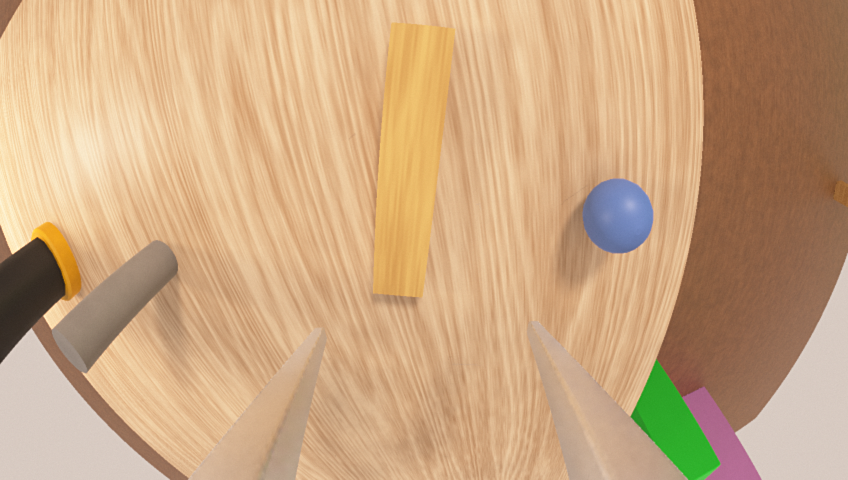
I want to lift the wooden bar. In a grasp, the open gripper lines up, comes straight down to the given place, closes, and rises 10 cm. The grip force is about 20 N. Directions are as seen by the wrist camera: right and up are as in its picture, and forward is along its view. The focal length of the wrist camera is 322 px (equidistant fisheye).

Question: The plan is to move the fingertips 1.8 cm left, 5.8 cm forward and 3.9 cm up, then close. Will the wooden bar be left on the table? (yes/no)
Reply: no

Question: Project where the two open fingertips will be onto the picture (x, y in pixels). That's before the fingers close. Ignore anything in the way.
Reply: [323, 235] and [465, 230]
